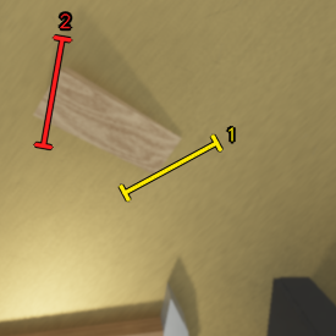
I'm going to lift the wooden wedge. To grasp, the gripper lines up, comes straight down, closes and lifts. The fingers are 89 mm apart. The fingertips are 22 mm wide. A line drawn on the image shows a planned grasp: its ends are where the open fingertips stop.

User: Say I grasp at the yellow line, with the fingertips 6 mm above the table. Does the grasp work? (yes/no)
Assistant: no
